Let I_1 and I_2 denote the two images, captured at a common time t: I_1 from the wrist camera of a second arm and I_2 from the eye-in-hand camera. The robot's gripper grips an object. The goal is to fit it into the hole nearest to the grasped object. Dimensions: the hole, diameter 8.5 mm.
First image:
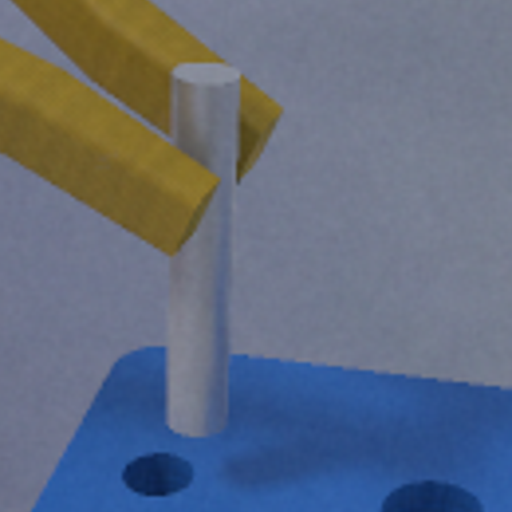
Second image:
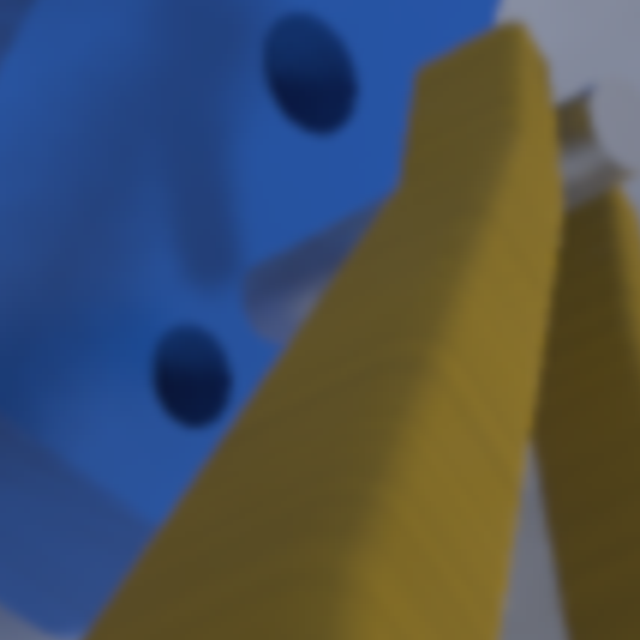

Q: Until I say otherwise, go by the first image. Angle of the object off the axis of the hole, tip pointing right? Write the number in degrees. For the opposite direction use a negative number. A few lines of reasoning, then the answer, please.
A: Tip at (196, 421)
30 mm back along its center line: (203, 170)
If it were straight, that would be at (186, 182)
The difference has a component of 18.3 px right
At about 9.66 px/mm, that's 18.3 / 9.66 = 1.9 mm
Its tail end leans asin(1.9 / 30) = 4° that way, so its tip points left
So: -4
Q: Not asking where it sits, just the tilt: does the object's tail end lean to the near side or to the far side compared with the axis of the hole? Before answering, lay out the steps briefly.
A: Tip at (196, 421)
30 mm back along its center line: (203, 170)
If it were straight, that would be at (186, 182)
The difference has a component of 12.3 px to the far side
At about 4.51 px/mm, that's 12.3 / 4.51 = 2.7 mm
Its tail end leans asin(2.7 / 30) = 5° that way, so its tip points to the near side
So: far side
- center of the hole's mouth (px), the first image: (158, 474)
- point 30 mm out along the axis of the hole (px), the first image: (144, 248)
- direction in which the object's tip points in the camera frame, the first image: [-0.05, 0.83, 0.56]
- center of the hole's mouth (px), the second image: (192, 376)
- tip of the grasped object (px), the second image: (276, 302)
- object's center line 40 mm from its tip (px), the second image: (623, 126)
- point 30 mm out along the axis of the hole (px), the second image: (454, 295)
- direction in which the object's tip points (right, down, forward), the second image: [-0.66, 0.42, 0.62]
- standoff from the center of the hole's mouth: 8.2 mm
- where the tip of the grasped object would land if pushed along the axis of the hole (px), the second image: (210, 323)
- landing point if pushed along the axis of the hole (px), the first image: (199, 479)
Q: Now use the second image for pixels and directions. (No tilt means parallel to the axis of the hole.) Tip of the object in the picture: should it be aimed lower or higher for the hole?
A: higher
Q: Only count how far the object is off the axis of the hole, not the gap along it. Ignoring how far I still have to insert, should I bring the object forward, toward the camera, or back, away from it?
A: I should bring it forward.
